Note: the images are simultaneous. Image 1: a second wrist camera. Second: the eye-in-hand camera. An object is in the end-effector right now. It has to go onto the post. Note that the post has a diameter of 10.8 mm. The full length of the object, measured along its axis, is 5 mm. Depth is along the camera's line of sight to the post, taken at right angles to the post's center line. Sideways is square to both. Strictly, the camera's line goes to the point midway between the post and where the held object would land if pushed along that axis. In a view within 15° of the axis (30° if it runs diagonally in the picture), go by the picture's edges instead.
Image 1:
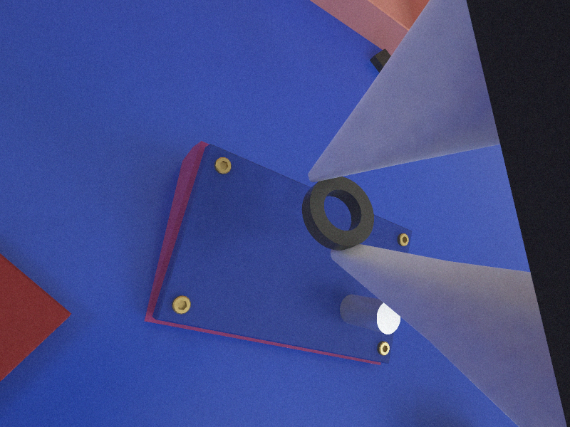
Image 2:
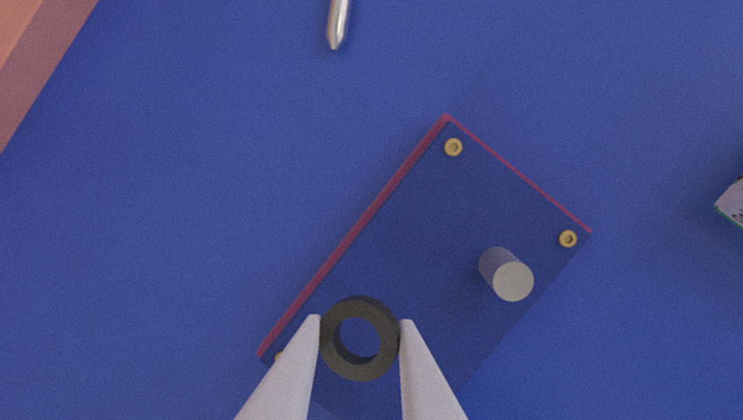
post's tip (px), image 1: (388, 317)
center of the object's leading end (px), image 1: (333, 215)
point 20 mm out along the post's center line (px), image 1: (440, 328)
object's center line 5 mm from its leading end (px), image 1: (342, 209)
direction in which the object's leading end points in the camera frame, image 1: [-0.41, 0.33, 0.85]
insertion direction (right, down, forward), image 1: [-0.50, 0.07, 0.86]
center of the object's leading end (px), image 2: (362, 334)
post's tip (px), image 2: (513, 281)
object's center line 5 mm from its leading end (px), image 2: (356, 341)
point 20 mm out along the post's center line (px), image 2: (536, 305)
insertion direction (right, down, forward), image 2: [0.00, -0.14, 0.99]
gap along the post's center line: 5.3 mm
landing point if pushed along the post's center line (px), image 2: (362, 326)
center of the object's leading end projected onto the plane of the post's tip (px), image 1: (322, 216)

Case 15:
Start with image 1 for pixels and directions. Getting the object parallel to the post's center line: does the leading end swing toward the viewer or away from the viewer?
toward

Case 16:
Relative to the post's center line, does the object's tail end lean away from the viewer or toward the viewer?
toward

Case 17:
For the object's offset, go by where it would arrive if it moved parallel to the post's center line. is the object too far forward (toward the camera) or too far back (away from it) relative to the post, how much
too far forward, 29.4 mm

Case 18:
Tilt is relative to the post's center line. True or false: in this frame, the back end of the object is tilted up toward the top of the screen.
True

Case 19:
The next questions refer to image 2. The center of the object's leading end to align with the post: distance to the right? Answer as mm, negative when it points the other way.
+41.6

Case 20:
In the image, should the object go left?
No
